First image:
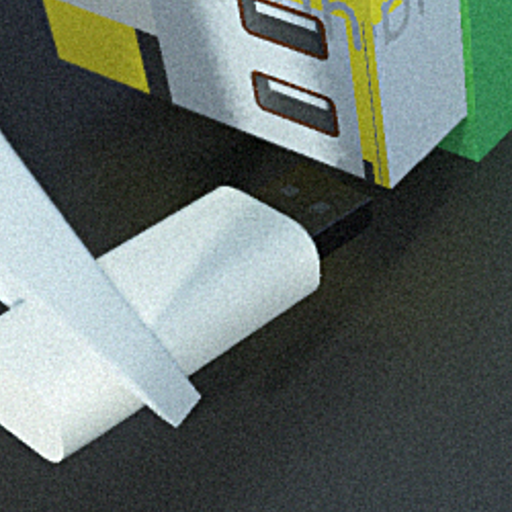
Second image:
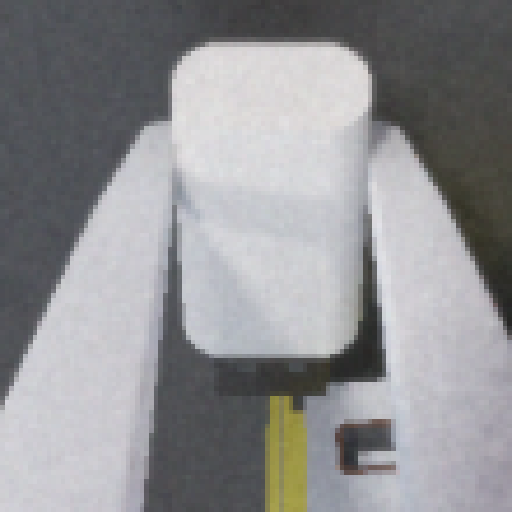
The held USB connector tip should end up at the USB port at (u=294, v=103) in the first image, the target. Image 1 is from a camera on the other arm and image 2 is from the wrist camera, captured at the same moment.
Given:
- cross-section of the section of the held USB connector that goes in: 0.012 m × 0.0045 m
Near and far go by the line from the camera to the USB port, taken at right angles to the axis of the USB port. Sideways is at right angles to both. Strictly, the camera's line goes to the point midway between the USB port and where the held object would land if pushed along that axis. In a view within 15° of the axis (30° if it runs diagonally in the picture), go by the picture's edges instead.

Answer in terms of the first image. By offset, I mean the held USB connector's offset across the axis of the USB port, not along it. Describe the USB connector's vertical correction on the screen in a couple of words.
Move it up
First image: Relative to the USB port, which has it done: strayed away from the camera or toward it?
toward
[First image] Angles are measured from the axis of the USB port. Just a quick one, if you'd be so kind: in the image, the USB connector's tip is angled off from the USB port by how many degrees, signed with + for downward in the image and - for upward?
+9°
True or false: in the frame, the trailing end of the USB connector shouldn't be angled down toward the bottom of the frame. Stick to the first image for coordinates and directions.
False
